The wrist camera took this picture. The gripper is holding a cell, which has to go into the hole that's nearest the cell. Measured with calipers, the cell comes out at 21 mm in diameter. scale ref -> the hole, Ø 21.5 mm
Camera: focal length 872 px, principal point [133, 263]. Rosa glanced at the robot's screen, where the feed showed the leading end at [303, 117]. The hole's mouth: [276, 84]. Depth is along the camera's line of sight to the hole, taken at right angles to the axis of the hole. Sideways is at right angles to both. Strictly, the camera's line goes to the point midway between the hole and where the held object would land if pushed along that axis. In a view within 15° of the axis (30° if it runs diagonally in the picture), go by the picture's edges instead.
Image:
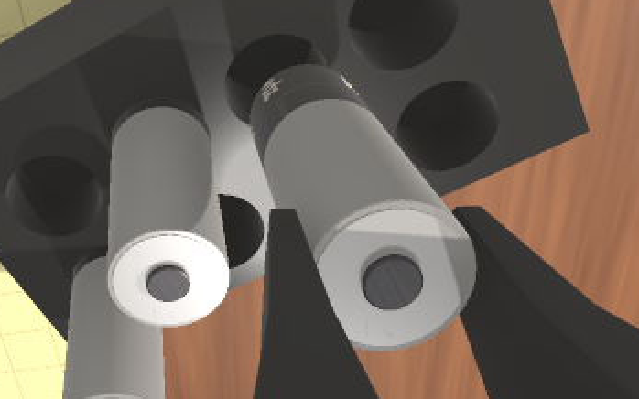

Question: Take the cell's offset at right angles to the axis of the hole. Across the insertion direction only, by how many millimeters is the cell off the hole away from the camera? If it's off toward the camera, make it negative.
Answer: +3 mm
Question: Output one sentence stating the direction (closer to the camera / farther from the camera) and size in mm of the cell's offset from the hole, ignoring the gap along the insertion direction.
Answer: The cell is 3 mm farther from the camera.
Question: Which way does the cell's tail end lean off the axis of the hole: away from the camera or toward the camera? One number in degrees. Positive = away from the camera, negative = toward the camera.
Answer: -10
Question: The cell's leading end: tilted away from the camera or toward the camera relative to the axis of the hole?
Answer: Away
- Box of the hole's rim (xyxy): [224, 34, 328, 130]
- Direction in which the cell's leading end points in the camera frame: [0.02, -0.44, 0.90]
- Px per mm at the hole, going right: 5.0
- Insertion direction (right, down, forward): [0.00, -0.59, 0.81]
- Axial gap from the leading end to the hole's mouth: 13 mm
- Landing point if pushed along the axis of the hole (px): [293, 89]
